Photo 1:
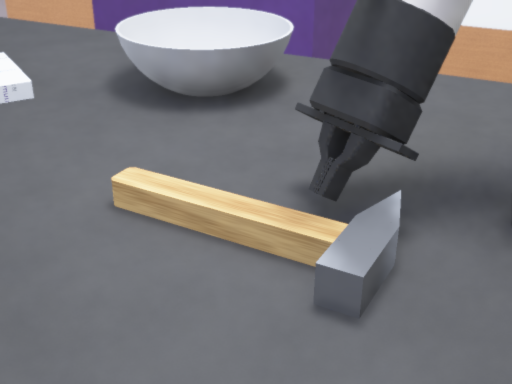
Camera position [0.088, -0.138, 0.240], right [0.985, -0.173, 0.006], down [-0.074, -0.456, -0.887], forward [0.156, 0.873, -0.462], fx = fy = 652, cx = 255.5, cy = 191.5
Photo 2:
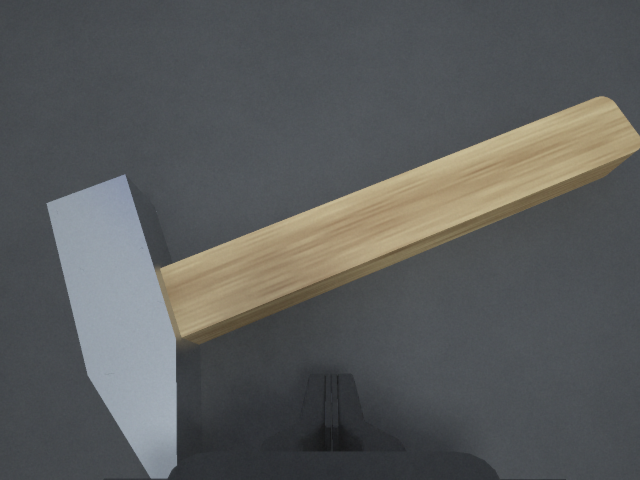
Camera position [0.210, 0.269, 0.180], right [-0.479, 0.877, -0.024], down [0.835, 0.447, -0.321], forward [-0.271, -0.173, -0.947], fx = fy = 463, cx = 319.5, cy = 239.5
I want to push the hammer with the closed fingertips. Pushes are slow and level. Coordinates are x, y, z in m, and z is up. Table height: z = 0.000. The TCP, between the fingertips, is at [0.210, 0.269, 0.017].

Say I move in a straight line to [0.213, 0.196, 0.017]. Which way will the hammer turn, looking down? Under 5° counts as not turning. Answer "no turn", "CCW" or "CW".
no turn
